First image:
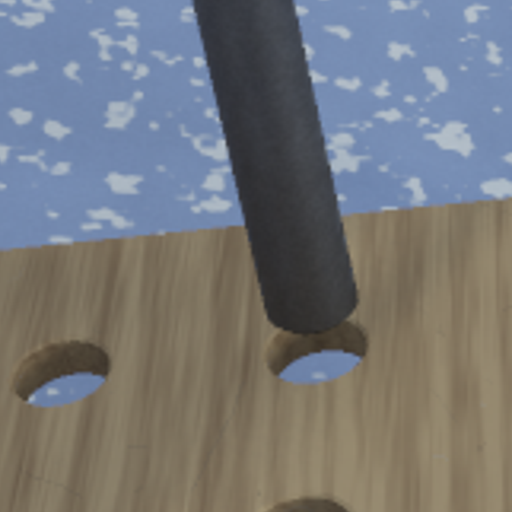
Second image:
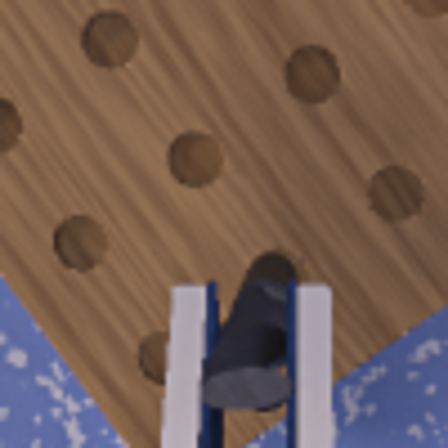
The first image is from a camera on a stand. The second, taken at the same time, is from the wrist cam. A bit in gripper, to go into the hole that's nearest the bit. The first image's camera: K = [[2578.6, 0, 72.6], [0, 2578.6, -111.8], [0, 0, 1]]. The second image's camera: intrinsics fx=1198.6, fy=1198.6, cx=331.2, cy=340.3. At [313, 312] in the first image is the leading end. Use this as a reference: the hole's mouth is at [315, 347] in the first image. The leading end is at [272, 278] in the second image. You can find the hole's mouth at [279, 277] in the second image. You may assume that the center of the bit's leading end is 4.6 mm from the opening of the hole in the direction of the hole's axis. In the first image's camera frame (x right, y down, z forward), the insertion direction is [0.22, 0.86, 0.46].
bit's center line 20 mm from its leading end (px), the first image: [272, 127]
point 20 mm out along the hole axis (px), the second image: [271, 285]
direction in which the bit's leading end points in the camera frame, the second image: [-0.02, -0.16, 0.99]
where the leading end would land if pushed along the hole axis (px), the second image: [273, 276]
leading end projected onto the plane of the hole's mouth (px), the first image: [322, 350]

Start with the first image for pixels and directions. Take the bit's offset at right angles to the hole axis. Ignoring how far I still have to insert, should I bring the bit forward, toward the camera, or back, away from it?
I should bring it back.

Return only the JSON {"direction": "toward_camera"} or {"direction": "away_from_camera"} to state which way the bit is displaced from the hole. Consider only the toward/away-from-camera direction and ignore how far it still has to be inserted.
{"direction": "toward_camera"}

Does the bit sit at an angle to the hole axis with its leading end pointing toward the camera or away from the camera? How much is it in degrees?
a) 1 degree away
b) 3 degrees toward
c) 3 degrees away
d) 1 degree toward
b

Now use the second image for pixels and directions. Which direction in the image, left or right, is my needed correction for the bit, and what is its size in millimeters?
Right, 1 mm

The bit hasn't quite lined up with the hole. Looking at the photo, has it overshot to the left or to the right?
It has overshot to the left.
